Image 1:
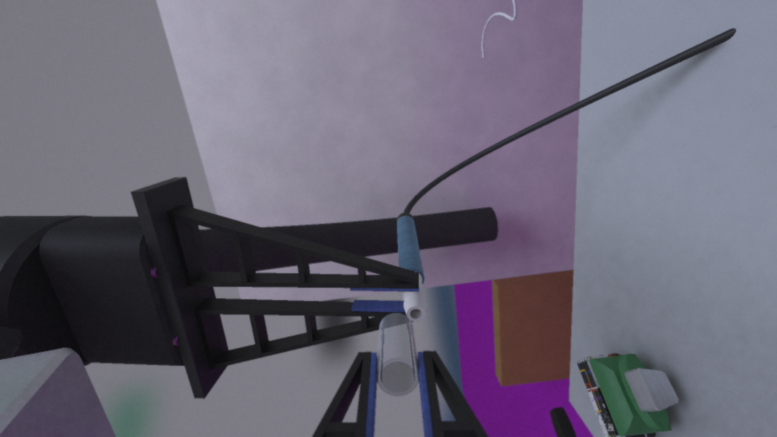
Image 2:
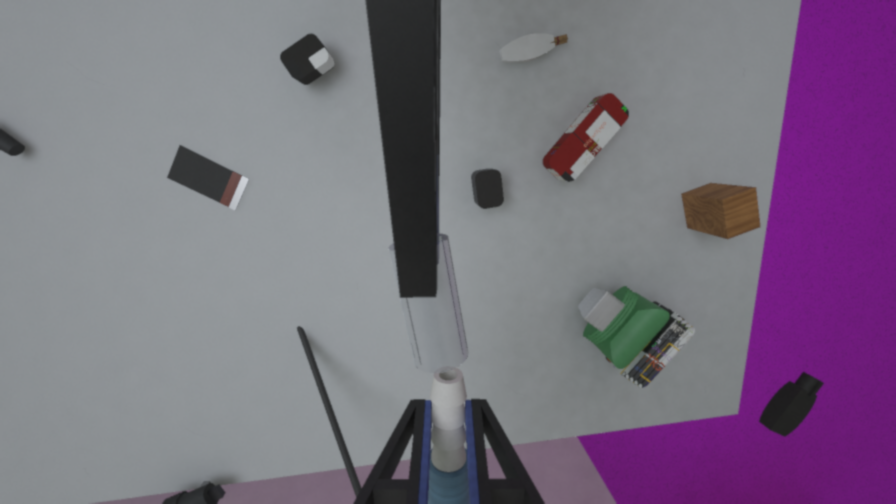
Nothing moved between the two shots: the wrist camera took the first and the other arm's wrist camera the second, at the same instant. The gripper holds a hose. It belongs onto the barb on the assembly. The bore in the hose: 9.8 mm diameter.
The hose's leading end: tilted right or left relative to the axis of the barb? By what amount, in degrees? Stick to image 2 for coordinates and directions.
right, 9.4°

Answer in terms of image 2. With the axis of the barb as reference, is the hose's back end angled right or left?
left

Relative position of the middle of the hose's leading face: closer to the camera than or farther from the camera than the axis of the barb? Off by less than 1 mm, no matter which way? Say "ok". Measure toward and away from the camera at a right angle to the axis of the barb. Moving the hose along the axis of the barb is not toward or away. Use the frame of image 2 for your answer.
closer

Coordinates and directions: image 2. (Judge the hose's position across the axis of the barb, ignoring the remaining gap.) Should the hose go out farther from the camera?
Yes
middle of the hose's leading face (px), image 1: (396, 328)
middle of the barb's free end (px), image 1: (415, 313)
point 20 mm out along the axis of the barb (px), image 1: (420, 350)
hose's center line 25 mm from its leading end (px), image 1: (397, 372)
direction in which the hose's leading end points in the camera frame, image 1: [0.00, -0.18, 0.98]
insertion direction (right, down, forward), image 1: [0.01, -0.34, 0.94]
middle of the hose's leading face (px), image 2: (441, 357)
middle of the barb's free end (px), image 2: (448, 374)
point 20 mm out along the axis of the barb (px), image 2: (447, 301)
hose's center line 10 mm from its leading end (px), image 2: (433, 316)
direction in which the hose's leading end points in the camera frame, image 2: [0.17, 0.95, 0.28]
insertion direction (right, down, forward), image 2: [0.00, 0.96, 0.29]
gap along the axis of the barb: 10 mm
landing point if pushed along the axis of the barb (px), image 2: (441, 395)
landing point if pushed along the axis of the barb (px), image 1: (395, 311)
